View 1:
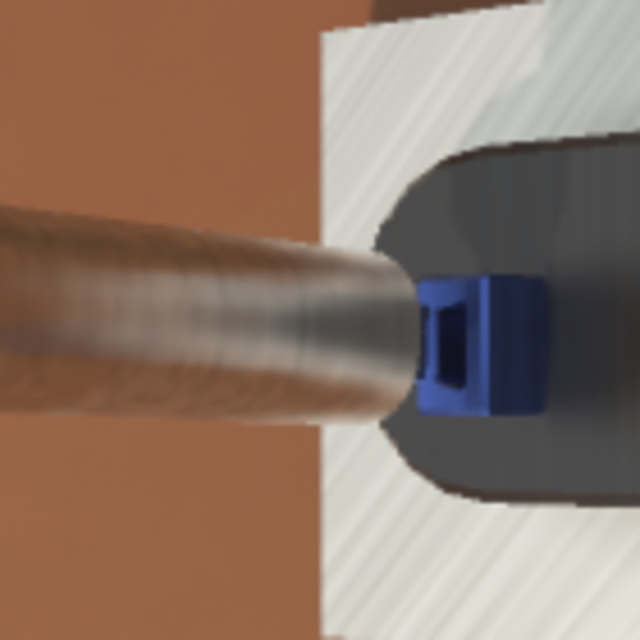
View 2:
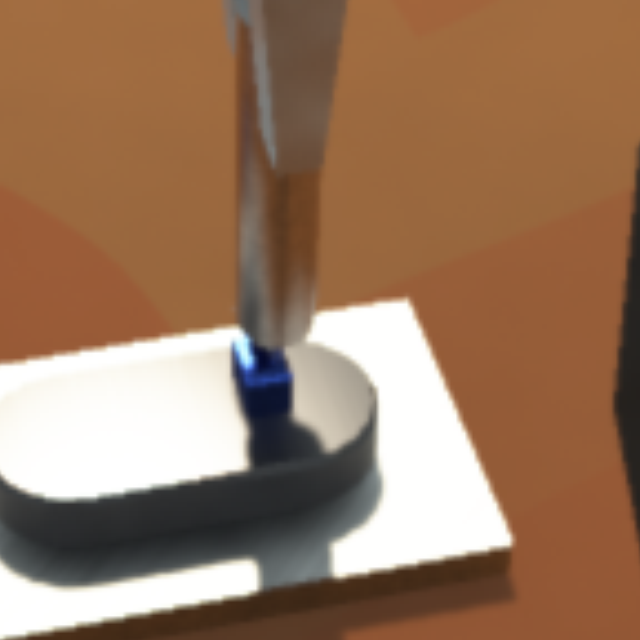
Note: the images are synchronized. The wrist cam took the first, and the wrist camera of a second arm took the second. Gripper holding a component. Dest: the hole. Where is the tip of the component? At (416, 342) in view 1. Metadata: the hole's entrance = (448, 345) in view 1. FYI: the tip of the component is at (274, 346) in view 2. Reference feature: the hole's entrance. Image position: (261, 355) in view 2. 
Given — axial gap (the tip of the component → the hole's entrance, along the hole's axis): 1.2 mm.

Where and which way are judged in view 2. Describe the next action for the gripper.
Tilt the component's tail end 2° to the far side, pivoting on its leading end. Move the component 1 mm left. Then slide it straight in.
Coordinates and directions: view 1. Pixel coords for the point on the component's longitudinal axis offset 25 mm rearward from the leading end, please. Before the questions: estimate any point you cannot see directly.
(75, 314)
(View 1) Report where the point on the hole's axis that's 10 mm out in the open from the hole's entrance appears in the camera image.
(327, 342)
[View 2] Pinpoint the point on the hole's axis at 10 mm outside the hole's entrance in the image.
(262, 289)
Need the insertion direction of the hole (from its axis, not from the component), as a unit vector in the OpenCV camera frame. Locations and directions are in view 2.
[0.01, 0.74, 0.67]
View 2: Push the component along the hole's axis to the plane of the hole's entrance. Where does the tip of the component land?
(274, 354)
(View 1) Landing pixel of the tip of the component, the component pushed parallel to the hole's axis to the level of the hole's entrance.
(430, 343)
